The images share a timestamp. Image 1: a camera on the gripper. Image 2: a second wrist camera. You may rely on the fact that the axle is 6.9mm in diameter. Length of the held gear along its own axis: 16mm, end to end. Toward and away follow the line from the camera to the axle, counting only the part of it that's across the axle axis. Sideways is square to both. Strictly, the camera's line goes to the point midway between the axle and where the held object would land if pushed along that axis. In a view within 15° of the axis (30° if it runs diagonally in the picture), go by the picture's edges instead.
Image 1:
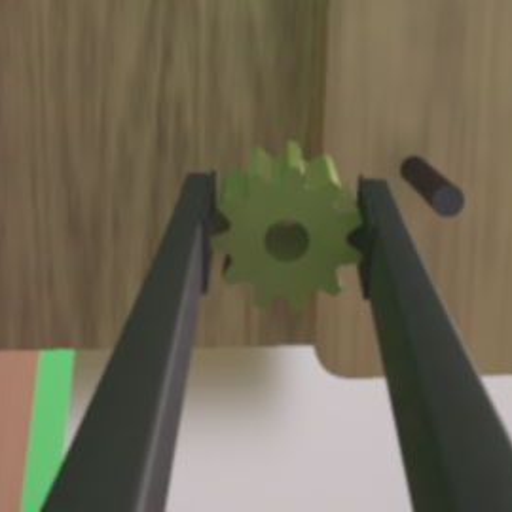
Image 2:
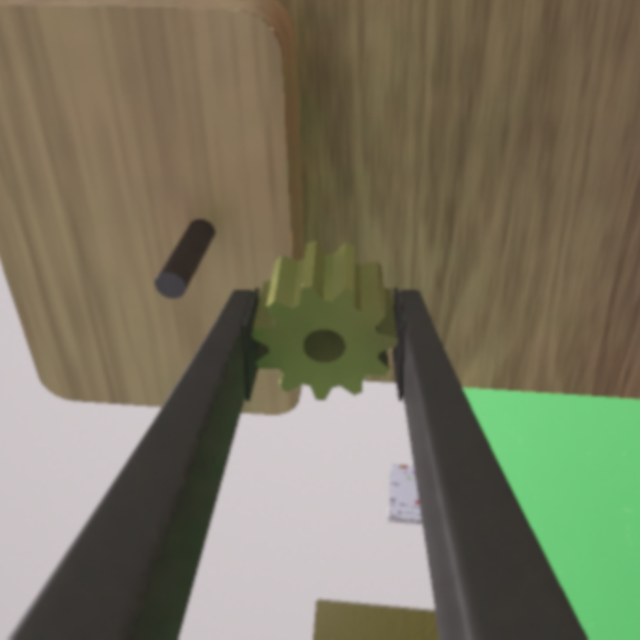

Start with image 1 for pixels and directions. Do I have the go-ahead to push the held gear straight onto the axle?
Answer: No. Tilt the held gear's back end 5° right and 2° up in the image, pivoting on its leading end. Move the held gear 34.2 mm right. Then guide it straight on.

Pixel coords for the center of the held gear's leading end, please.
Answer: x=285, y=206

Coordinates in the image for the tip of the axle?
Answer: x=448, y=201

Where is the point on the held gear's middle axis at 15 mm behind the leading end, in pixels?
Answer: x=286, y=239

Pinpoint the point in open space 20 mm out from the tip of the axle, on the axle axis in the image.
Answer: x=491, y=239

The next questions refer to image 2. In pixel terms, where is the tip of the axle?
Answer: x=170, y=286

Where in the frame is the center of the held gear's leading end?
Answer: x=326, y=296

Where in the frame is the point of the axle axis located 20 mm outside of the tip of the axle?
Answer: x=133, y=350

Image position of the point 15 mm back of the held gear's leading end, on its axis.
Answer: x=324, y=343

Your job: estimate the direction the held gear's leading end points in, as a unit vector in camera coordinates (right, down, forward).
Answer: [0.00, -0.44, 0.90]

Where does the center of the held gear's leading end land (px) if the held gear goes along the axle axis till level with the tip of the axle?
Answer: x=327, y=292

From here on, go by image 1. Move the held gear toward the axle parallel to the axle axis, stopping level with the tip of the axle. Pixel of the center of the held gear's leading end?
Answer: x=284, y=204
